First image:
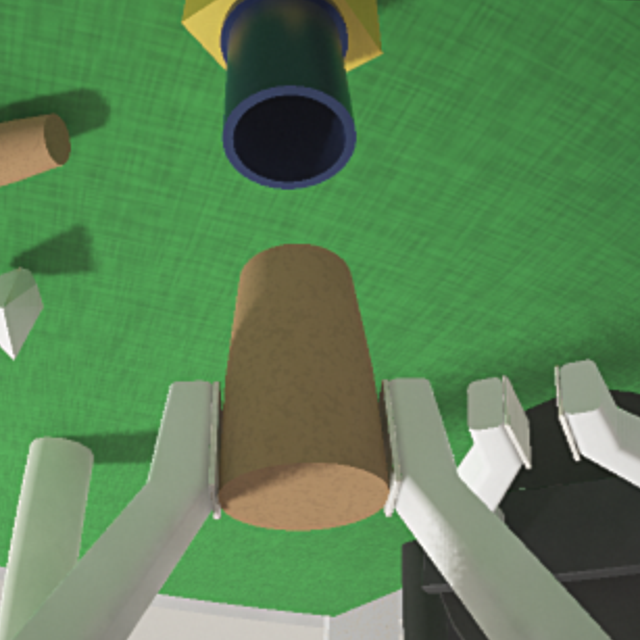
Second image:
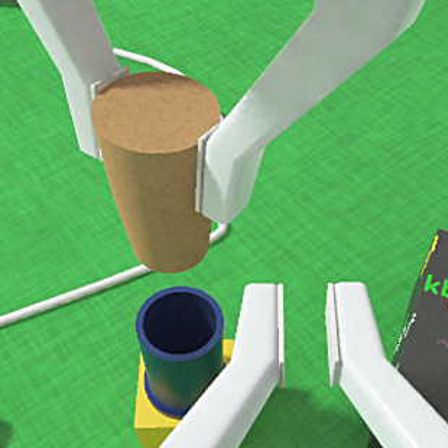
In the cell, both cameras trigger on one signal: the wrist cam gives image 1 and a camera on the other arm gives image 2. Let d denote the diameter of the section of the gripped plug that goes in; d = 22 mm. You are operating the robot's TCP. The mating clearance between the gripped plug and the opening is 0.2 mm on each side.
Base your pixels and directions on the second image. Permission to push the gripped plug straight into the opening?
Yes. It's lined up and straight, so push it straight in.
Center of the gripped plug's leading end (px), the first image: (295, 281)
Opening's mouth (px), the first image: (289, 140)
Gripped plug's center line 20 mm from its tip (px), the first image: (299, 385)
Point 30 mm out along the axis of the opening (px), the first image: (294, 248)
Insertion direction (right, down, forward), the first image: [0.00, -0.87, 0.50]
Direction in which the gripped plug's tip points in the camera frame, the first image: [0.00, -0.87, 0.50]
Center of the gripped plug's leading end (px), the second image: (171, 243)
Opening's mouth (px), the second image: (180, 322)
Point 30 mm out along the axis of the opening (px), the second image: (173, 262)
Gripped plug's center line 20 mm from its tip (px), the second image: (164, 183)
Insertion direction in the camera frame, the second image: [-0.10, 0.53, 0.84]
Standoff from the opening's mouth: 37.6 mm
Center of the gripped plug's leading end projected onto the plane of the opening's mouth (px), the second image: (179, 322)
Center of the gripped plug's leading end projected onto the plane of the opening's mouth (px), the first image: (289, 140)
